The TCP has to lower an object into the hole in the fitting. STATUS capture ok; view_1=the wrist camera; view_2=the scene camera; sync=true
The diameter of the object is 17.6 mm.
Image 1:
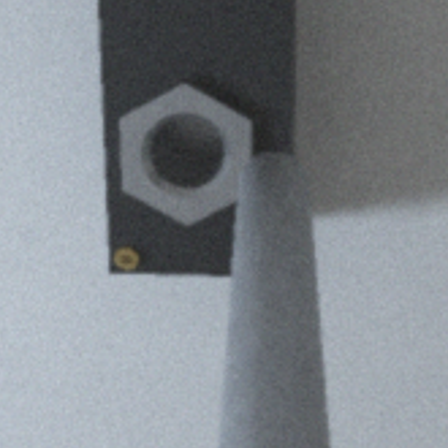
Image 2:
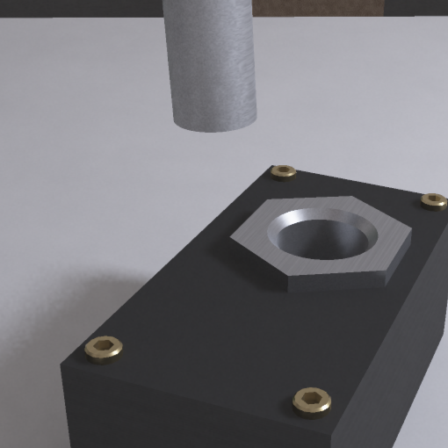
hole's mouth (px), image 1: (186, 155)
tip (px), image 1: (274, 184)
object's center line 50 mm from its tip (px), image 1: (274, 274)
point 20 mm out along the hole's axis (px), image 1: (176, 183)
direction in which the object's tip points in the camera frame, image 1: [0.00, -0.29, 0.96]
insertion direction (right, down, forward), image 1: [0.05, -0.29, 0.96]
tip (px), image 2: (215, 117)
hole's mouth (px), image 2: (322, 232)
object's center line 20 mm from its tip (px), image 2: (208, 23)
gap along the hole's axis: 22.8 mm
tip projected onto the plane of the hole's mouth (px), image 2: (217, 213)
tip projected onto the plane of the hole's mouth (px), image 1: (278, 153)
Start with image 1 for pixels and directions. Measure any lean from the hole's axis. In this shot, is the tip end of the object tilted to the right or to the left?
It's tilted to the left.
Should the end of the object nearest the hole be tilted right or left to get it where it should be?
right
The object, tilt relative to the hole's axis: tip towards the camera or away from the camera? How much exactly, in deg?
away, 1 degree
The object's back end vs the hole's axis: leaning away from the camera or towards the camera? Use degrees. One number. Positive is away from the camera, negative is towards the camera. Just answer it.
-1
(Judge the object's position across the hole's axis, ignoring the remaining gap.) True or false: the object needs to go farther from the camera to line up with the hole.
True
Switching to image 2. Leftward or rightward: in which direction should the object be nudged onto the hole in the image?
Rightward
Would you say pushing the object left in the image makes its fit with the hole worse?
Yes
